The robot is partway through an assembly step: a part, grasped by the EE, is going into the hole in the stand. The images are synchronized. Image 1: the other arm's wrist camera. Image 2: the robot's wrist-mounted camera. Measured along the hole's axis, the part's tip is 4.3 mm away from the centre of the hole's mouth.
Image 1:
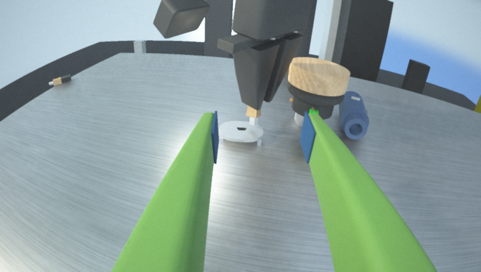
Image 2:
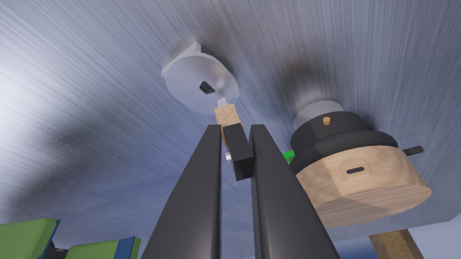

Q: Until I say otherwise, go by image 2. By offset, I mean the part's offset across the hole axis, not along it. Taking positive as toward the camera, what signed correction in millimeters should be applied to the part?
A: +6.3 mm
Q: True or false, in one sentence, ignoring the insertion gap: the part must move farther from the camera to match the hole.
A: False, it must not move farther from the camera.
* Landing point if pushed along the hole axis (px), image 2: (221, 97)
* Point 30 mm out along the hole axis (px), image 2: (208, 137)
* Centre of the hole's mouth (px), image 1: (241, 129)
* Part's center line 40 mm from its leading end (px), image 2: (244, 168)
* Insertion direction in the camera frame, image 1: [-0.06, 0.83, 0.55]
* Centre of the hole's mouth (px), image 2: (206, 88)
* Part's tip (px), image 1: (252, 124)
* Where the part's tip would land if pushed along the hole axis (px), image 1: (252, 128)
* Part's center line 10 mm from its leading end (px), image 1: (253, 113)
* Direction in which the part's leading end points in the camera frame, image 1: [-0.08, 0.91, 0.40]
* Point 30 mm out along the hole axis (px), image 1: (244, 97)
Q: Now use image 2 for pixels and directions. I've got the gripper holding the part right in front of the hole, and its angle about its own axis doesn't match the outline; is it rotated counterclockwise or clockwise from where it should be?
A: It's rotated 31° clockwise from where it should be.
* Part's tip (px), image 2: (221, 103)
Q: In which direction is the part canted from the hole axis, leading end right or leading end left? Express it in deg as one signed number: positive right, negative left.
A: -9
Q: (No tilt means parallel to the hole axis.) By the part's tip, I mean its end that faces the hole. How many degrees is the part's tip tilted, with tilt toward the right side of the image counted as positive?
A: -9°
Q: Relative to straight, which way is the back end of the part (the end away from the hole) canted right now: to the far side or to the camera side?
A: Camera side
